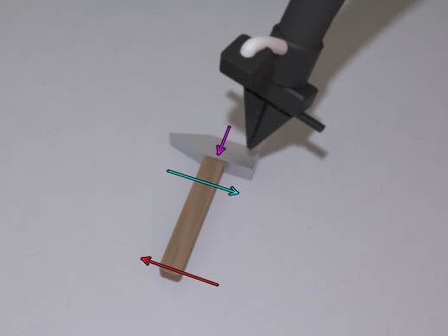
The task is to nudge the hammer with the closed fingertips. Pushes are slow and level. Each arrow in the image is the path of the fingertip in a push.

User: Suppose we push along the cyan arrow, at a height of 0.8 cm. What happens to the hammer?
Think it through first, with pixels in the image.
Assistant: The push goes from [168, 170] to [237, 193].
In the image, it goes mostly right.
The center of mass is at [218, 159].
The push's line passes below the center of mass.
Pushing right, below the center of mass, turns it counterclockwise.
Answer: It slides, and turns counterclockwise by about 60° (seen from above).
